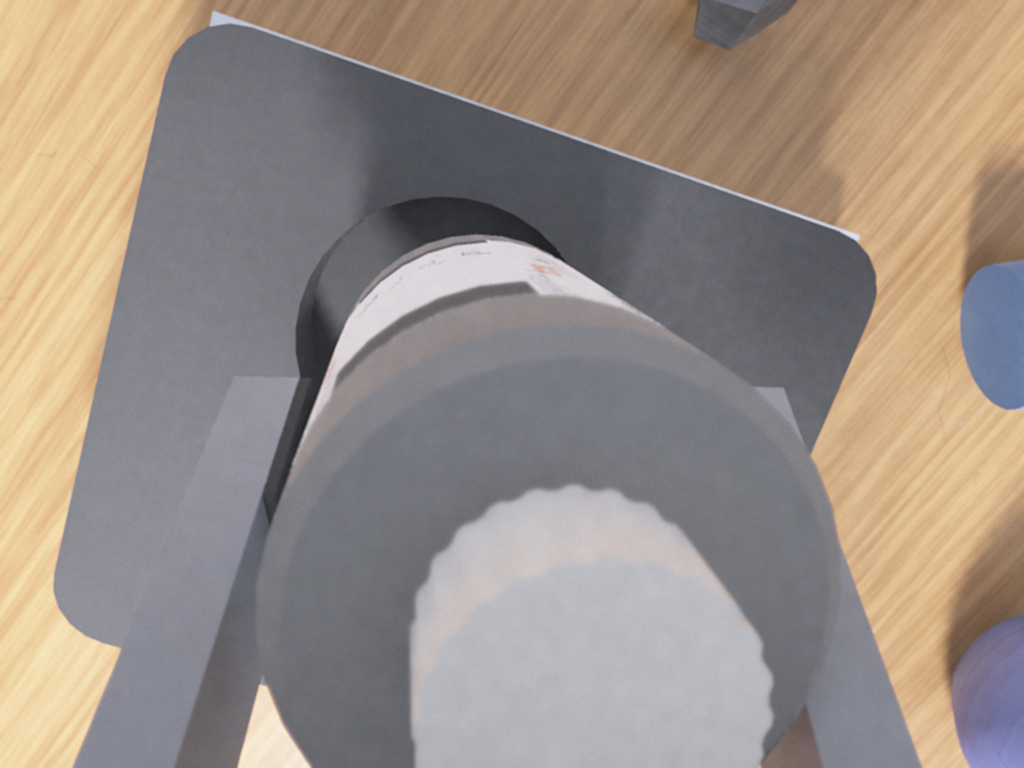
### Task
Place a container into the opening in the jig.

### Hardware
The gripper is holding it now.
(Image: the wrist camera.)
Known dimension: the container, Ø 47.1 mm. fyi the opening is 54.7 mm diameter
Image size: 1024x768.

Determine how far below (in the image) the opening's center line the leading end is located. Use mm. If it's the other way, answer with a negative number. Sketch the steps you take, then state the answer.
Leading end at (477, 373), opening at (444, 347)
Gap along the axis ≈ 13.2 mm
Pushed straight in, it lands at (477, 356)
Its miss has a component of 9.1 px down in the image
Scale that way ≈ 5.29 px/mm
Offset = 9.1 / 5.29 = 1.7 mm
Answer: 1.7
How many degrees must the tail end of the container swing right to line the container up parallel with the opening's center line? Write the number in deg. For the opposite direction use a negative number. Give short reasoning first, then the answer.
Leading end at (477, 373)
50 mm back along its center line: (511, 475)
If it were straight, that would be at (474, 476)
The difference has a component of 36.9 px right
At about 8.71 px/mm, that's 36.9 / 8.71 = 4.2 mm
Its tail end leans asin(4.2 / 50) = 5° that way, so its leading end points left
Answer: -5
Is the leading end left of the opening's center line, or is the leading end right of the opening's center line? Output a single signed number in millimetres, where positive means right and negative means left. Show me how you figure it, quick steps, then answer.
Leading end at (477, 373), opening at (444, 347)
Gap along the axis ≈ 13.2 mm
Pushed straight in, it lands at (477, 356)
Its miss has a component of 32.7 px right
Scale that way ≈ 5.42 px/mm
Offset = 32.7 / 5.42 = 6.0 mm
Answer: 6.0
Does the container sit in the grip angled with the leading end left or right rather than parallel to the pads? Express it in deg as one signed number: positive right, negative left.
-7
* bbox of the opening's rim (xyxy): [296, 197, 591, 486]
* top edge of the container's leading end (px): (475, 246)
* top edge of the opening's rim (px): (441, 196)
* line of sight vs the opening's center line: 12 deg
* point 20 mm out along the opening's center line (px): (439, 373)
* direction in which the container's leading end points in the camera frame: [-0.12, -0.25, 0.96]
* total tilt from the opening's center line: 5 deg
